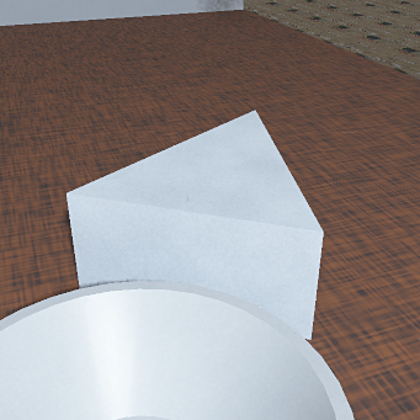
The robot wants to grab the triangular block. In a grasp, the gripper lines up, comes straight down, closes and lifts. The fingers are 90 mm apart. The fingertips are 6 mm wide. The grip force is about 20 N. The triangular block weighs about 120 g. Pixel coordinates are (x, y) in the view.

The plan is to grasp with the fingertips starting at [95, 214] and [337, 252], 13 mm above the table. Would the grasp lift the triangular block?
Yes
